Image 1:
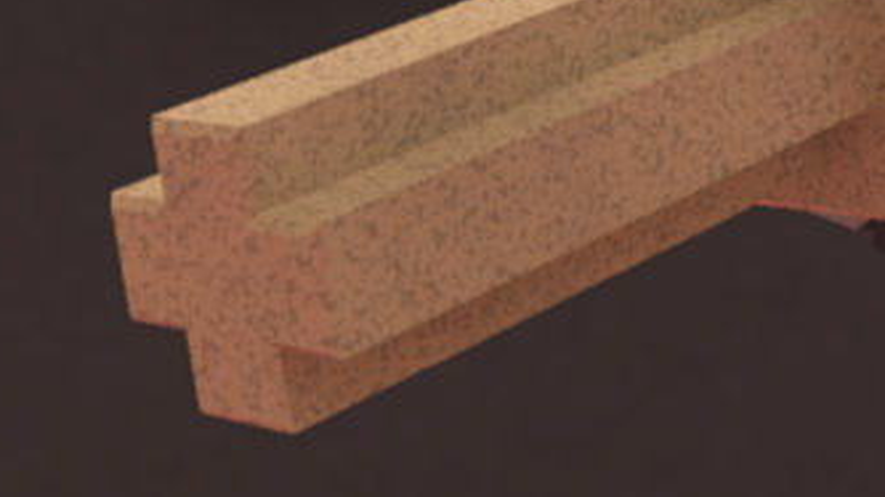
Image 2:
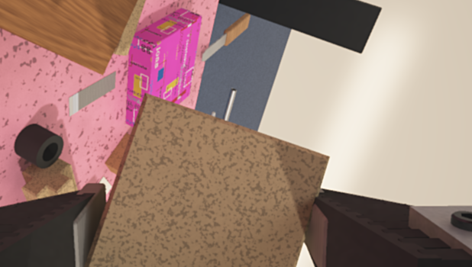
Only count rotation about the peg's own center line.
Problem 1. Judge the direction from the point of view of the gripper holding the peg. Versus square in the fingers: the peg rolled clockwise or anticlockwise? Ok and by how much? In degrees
19.0° clockwise
